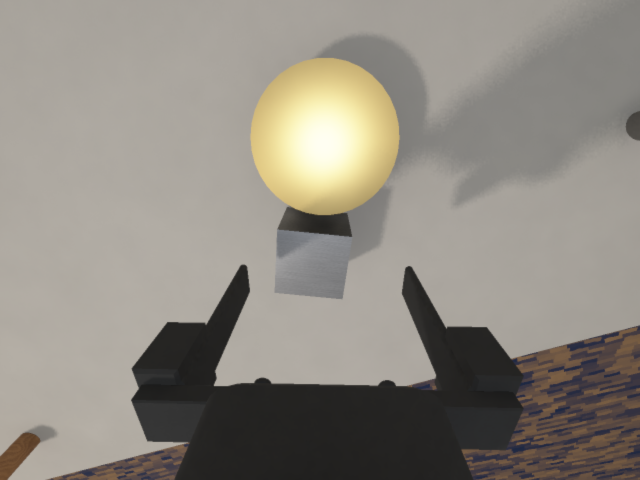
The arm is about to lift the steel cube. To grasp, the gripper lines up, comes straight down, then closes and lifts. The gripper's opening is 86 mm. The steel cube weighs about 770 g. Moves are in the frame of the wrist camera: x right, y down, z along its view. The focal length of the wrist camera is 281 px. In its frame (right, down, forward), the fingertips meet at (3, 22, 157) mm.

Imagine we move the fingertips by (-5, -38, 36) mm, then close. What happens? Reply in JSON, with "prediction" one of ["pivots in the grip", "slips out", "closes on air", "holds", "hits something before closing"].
{"prediction": "holds"}
